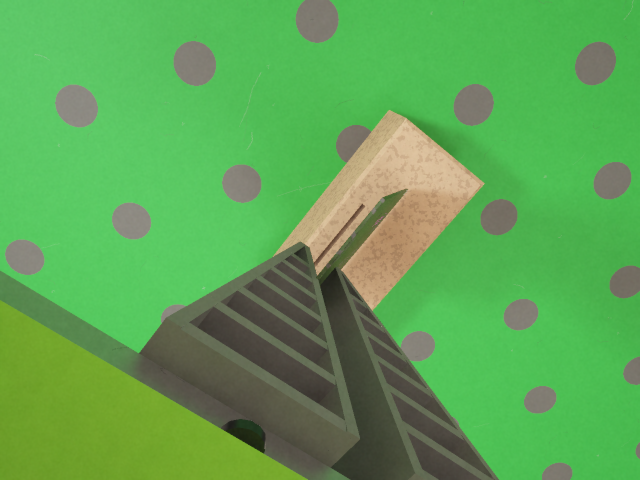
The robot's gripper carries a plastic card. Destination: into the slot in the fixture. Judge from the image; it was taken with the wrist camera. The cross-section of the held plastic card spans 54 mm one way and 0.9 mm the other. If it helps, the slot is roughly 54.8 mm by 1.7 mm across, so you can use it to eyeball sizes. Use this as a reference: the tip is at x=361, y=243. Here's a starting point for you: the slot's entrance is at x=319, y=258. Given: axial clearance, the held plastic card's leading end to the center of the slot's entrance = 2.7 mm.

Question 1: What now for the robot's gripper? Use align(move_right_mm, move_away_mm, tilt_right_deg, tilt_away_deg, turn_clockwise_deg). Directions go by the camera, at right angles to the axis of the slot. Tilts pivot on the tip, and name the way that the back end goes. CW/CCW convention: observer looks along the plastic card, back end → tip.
align(-17.1, 3.5, 12, 15, 0)
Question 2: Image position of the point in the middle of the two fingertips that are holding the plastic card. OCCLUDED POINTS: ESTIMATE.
x=315, y=264
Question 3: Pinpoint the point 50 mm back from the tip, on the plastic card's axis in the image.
x=336, y=265
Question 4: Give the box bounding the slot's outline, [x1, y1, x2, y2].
[277, 205, 364, 309]
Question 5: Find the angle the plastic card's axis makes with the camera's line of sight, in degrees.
11.1°
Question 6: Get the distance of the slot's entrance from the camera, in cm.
20.0 cm
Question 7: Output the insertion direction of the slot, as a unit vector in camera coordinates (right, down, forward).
[-0.04, -0.32, 0.95]
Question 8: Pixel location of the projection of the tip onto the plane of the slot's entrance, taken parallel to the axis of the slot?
x=360, y=241
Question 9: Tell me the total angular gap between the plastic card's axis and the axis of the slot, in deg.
19.0°
